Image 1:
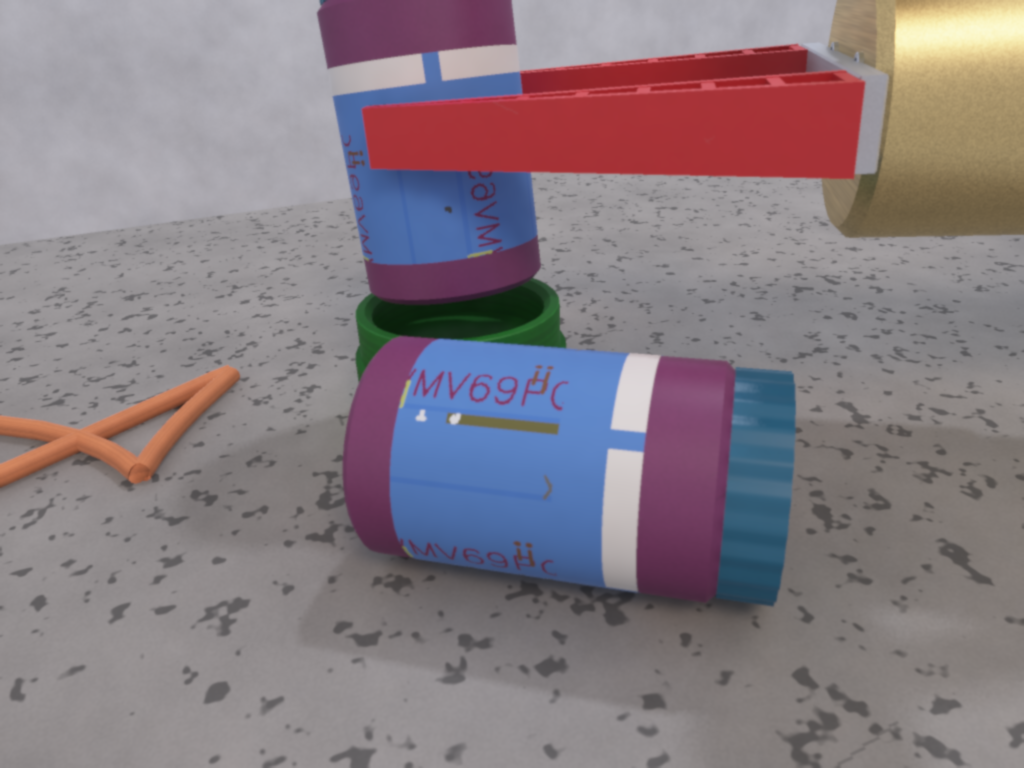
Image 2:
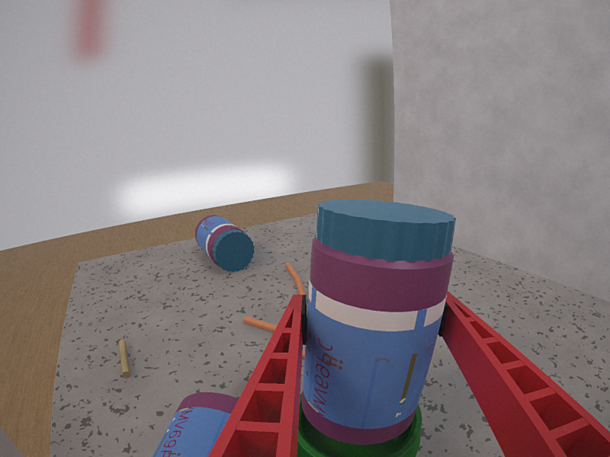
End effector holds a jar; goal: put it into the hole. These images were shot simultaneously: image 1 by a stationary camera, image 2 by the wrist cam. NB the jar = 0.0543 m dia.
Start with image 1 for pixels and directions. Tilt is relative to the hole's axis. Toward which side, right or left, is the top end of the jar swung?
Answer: left
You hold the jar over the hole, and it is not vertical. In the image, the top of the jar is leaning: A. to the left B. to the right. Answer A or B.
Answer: A
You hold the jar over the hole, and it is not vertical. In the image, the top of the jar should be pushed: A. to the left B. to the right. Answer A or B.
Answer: B
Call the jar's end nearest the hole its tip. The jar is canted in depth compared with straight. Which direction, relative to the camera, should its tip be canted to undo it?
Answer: Away from the camera
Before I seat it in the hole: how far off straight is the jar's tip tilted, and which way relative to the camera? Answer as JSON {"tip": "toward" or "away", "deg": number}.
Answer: {"tip": "toward", "deg": 6}
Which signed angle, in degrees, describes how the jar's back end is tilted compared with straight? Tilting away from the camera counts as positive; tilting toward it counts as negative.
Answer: +6°
